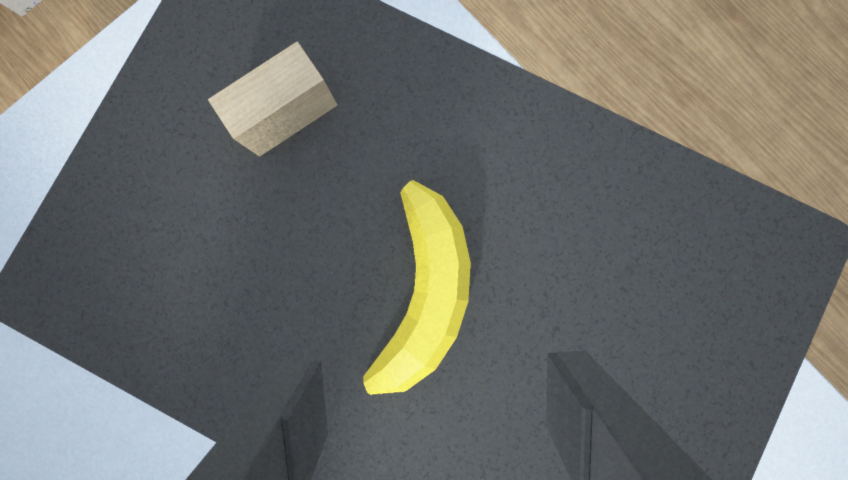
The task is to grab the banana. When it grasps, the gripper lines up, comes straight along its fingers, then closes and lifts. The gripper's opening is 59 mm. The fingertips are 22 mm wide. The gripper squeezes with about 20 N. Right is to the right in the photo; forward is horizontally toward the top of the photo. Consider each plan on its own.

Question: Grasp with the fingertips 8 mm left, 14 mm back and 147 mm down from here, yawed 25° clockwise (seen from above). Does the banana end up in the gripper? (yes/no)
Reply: yes

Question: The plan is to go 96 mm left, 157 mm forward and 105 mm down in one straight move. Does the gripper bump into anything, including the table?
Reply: No.

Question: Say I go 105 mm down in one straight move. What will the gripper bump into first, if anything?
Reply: Nothing
